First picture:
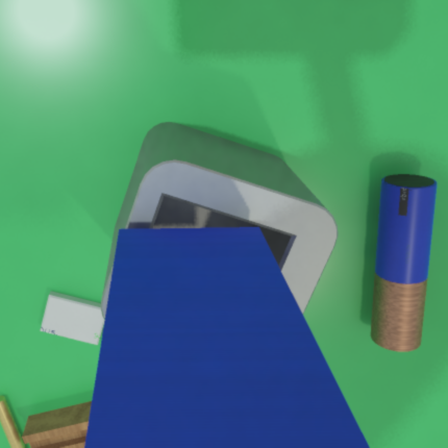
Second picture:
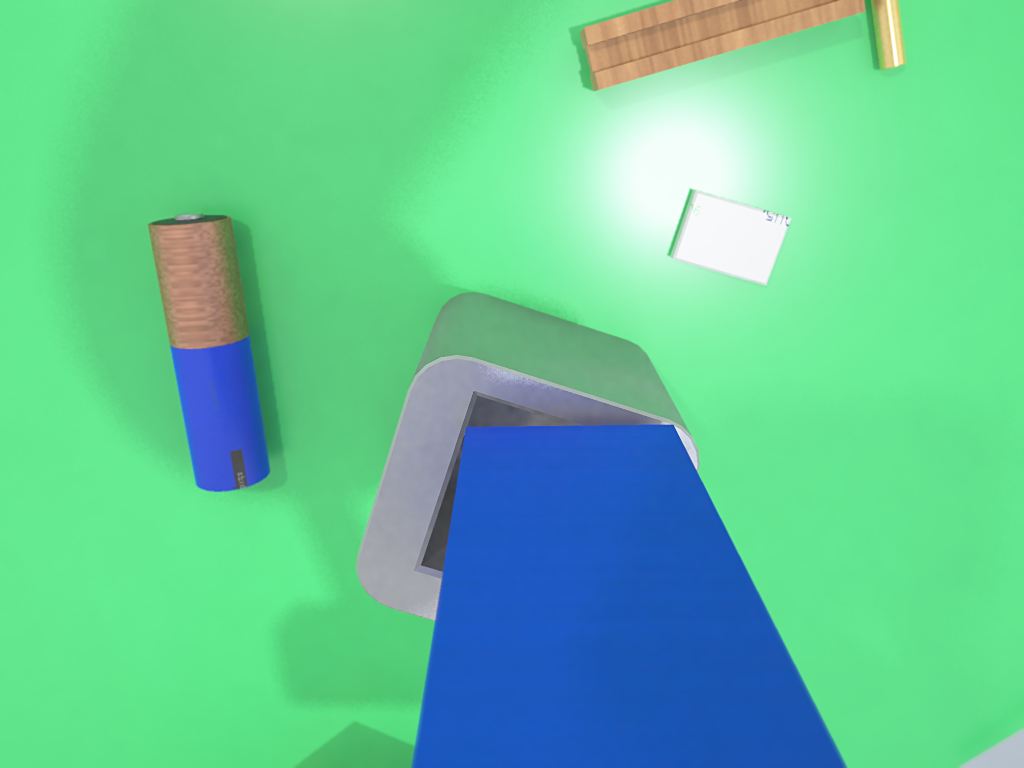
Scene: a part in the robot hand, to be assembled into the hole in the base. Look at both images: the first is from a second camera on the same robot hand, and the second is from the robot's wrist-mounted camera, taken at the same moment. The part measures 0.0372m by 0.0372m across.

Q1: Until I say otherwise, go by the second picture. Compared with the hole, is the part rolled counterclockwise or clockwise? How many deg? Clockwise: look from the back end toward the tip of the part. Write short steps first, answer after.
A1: Across its tip, its midline runs from [469, 520] to [669, 518]
Matched to the hole, that would run from [473, 490] to [662, 547]
So it's rolled about 19° counterclockwise
Answer: Counterclockwise, 19 deg

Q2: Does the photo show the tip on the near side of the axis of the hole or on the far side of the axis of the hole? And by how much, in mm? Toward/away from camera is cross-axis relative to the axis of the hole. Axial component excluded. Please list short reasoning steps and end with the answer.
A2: The second picture: tip at [569, 519], hole at [540, 513]
The first picture: tip at [188, 291], hole at [205, 276]
Let g be the gap along the axis, d the offset away from the second picture's camera, and s the offset to the right in the second picture
s ≈ 5.3 mm
In the second picture it looks 1.4 mm out along the axis: 0.45 g + 0.89 d - 0.03 s = 1.4
In the first picture it looks 3.1 mm out along the axis: 0.44 g - 0.89 d - 0.1 s = 3.1
Solving: g = 5.8 mm, d = -1.2 mm
Answer: Near side, 1.2 mm

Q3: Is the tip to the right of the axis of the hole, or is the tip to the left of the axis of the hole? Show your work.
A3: Tip at [569, 519], hole at [540, 513]
Gap along the axis ≈ 5.8 mm
Pushed straight in, it lands at [567, 505]
Its miss has a component of 27.3 px right
Scale that way ≈ 5.18 px/mm
Offset = 27.3 / 5.18 = 5.3 mm
Answer: Right
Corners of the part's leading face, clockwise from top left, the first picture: [118, 228], [259, 227], [253, 349], [123, 350]
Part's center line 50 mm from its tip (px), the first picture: [204, 411]
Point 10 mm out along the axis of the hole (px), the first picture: [208, 292]
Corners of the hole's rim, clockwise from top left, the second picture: [477, 397], [666, 456], [598, 619], [420, 567]
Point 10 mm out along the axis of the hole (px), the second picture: [542, 538]
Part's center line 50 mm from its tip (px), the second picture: [592, 695]
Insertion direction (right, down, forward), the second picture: [0.00, -0.30, 0.95]
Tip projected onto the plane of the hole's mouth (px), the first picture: [187, 281]

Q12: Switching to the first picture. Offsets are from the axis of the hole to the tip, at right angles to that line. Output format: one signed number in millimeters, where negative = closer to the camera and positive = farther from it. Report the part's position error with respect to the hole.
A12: 0.8
